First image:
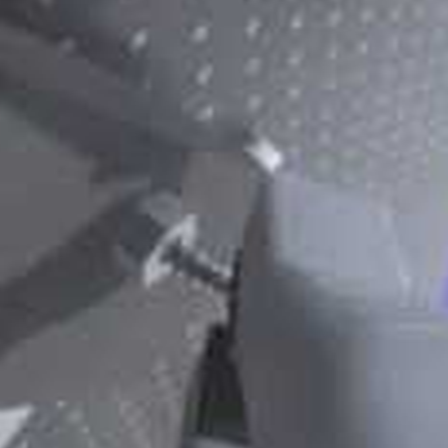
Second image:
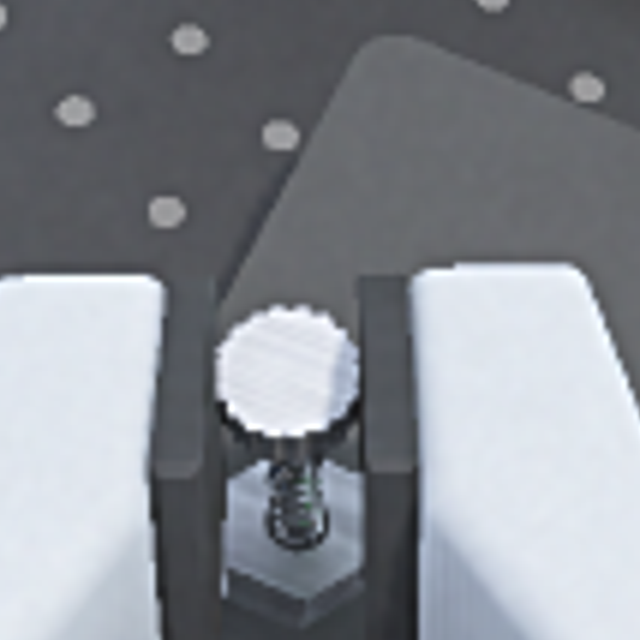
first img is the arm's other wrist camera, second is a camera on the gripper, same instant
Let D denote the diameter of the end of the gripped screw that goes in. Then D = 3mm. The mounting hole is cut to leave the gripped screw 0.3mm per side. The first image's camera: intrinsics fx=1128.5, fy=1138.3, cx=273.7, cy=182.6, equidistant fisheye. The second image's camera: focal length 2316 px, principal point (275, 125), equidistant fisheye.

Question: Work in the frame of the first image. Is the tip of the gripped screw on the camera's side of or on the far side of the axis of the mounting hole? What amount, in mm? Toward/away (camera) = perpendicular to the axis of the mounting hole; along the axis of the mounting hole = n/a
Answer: 0 mm
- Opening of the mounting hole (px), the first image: (170, 250)
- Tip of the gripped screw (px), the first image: (171, 252)
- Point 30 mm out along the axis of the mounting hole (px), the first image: (395, 425)
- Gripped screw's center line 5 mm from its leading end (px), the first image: (209, 276)
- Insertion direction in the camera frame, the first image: [-0.77, -0.57, 0.29]
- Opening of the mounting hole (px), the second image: (297, 521)
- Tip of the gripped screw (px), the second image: (297, 521)
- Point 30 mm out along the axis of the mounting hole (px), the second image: (358, 249)
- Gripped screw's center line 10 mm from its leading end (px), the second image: (292, 442)
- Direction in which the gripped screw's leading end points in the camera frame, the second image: [0.04, 0.56, 0.83]
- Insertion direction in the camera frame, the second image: [-0.08, 0.55, 0.83]
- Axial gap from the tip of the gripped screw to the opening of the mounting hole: 0 mm
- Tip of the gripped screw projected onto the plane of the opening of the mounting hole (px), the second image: (296, 524)
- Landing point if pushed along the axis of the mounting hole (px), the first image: (169, 250)
